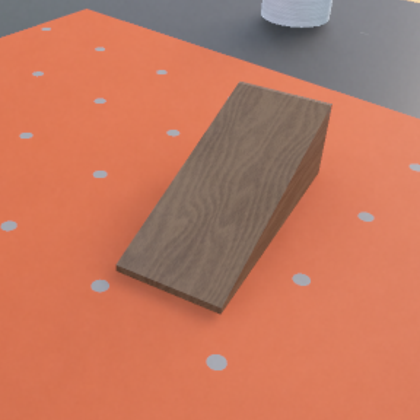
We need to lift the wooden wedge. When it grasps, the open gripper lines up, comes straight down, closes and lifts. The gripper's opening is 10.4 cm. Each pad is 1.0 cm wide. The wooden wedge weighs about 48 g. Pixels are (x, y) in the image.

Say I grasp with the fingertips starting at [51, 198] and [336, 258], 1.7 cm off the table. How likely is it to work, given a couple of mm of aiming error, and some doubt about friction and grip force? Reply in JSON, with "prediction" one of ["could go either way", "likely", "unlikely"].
{"prediction": "unlikely"}
